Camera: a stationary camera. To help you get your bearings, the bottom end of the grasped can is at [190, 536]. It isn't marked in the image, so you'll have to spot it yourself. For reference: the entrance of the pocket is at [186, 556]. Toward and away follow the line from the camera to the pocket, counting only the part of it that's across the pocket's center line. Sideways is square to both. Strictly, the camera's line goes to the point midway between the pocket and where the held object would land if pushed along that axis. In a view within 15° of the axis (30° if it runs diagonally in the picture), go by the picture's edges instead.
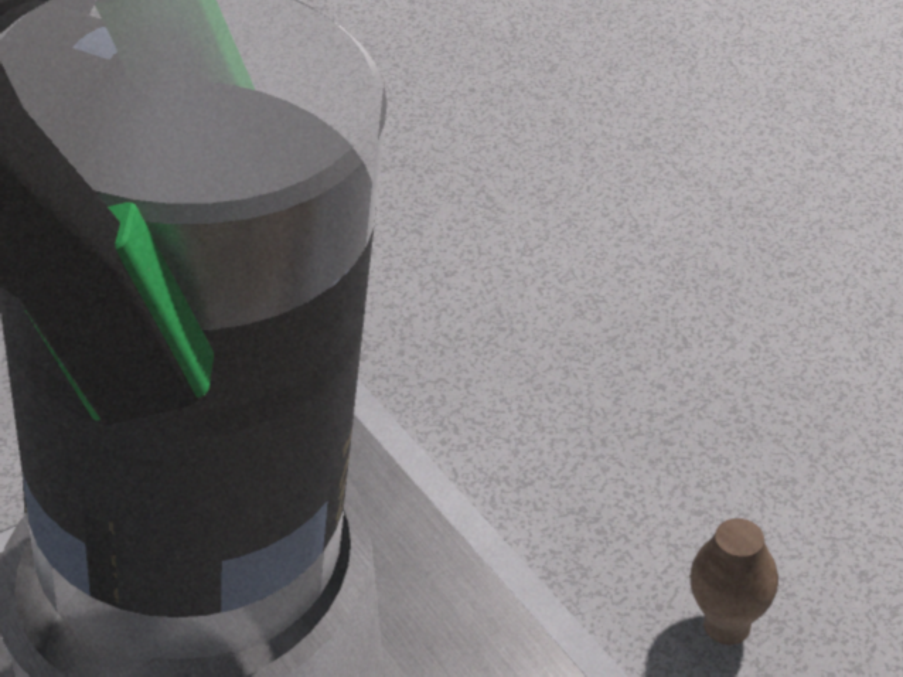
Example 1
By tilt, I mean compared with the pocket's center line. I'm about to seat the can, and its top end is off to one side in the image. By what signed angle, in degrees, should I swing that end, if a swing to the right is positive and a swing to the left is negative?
-7°
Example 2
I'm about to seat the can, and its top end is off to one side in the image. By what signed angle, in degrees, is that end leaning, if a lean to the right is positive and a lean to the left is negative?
7°
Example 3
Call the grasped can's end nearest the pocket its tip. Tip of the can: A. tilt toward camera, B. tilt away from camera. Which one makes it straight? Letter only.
A
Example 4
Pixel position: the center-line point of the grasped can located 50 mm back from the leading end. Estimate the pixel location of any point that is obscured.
[189, 373]
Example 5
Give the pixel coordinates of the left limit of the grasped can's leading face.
[45, 563]
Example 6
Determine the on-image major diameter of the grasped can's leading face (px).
286 px
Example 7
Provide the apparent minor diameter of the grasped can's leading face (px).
228 px
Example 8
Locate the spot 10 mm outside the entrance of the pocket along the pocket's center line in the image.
[179, 524]
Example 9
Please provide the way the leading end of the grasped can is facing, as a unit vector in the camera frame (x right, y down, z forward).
[-0.17, 0.72, 0.68]
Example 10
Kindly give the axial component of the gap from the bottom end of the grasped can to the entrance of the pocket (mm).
6.2 mm
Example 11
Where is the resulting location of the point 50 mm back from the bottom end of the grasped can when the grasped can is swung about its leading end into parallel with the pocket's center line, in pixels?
[151, 356]
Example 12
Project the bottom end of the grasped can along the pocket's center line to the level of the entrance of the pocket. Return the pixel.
[194, 556]
